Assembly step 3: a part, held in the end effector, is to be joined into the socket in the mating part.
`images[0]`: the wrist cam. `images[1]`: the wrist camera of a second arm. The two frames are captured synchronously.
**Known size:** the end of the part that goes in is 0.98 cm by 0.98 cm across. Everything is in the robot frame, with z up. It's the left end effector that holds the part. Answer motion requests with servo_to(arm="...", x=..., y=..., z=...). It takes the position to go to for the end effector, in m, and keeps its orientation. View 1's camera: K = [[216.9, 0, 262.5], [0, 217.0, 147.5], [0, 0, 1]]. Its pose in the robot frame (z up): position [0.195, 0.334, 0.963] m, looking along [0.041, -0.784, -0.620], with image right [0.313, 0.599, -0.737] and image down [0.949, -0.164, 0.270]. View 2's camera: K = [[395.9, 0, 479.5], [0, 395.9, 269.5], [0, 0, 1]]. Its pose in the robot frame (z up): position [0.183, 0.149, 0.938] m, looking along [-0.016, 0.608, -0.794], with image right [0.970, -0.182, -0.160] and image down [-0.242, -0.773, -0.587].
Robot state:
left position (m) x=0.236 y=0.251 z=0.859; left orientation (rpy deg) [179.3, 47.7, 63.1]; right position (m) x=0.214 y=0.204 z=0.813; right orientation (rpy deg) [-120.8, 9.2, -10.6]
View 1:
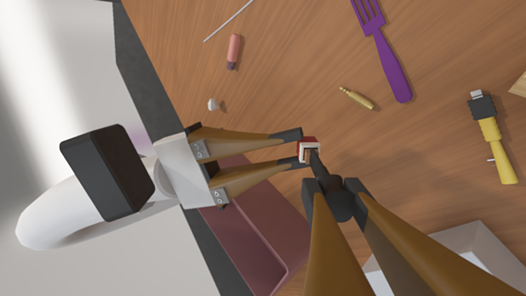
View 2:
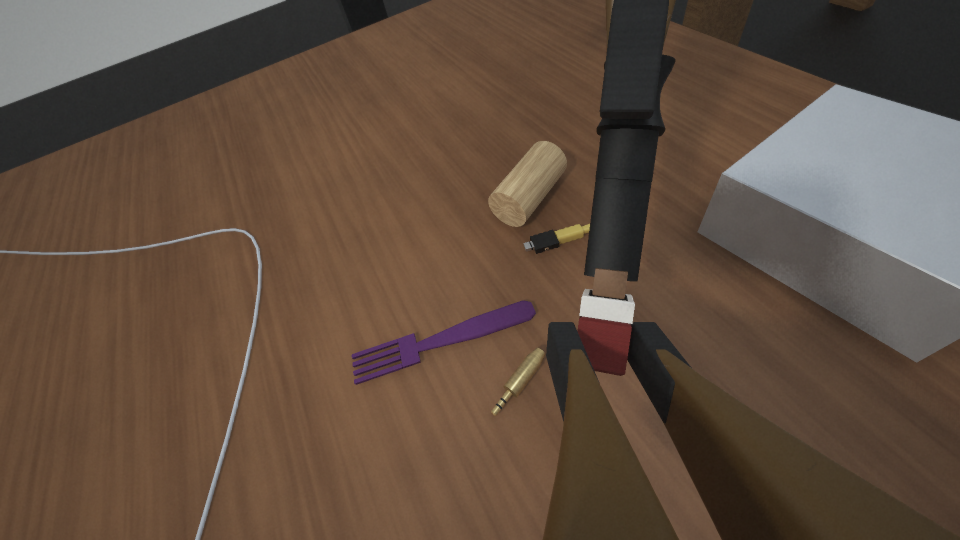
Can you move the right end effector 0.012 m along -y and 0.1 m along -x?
servo_to(arm="right", x=0.114, y=0.192, z=0.813)
